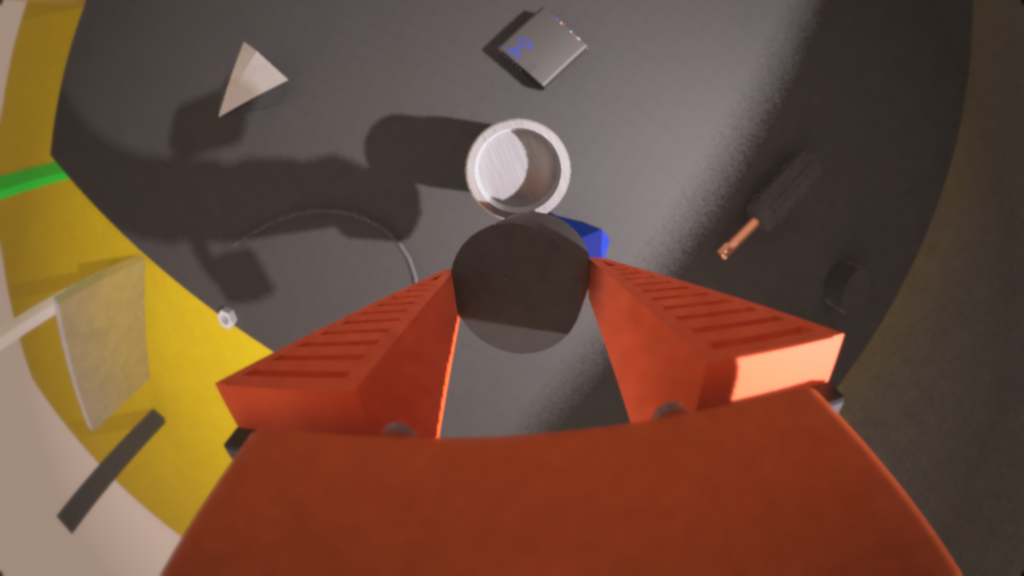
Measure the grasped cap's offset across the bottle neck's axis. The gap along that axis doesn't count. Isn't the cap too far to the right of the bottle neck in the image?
Yes
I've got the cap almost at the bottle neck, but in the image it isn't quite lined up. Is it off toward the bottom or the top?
bottom
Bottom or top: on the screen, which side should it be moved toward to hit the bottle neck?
top
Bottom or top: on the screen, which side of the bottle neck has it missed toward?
bottom
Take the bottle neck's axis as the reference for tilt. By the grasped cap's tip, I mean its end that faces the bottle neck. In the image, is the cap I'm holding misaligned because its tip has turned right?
Yes
